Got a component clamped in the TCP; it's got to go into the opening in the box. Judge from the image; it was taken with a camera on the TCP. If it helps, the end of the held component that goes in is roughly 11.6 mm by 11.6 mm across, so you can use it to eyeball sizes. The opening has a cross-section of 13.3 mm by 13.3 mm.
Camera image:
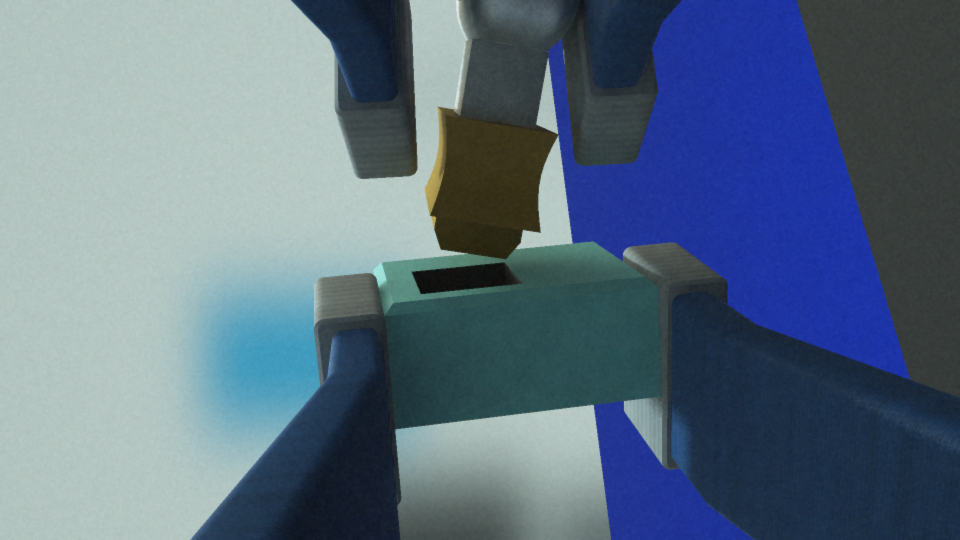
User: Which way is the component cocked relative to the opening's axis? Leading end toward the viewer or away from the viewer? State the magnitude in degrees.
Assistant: Toward, 1°
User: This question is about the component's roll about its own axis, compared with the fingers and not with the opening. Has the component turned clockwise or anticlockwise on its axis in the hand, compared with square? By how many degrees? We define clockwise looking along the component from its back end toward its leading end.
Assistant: Anticlockwise, 4°
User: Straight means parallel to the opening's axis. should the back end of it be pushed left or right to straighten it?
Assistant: left
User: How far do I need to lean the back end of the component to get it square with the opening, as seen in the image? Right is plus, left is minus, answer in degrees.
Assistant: -13°
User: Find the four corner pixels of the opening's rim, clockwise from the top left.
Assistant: (411, 271), (504, 262), (523, 283), (420, 294)
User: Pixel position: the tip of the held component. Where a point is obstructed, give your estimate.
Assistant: (470, 248)
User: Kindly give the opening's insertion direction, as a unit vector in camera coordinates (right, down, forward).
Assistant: [0.07, 0.97, 0.23]
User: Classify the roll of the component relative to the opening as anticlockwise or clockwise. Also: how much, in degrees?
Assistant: Clockwise, 4°
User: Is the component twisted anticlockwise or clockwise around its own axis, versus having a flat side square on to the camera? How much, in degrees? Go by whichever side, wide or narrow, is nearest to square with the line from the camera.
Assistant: Anticlockwise, 6°
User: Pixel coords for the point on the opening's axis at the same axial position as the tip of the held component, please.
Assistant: (463, 256)
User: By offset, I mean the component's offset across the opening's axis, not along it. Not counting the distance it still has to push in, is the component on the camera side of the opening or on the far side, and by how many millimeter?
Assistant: On the far side, 4.9 mm.
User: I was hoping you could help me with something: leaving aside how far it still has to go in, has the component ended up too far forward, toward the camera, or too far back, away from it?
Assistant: back
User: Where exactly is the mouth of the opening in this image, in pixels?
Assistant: (465, 277)
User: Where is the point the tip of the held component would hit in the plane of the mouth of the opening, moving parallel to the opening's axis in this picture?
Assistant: (472, 268)
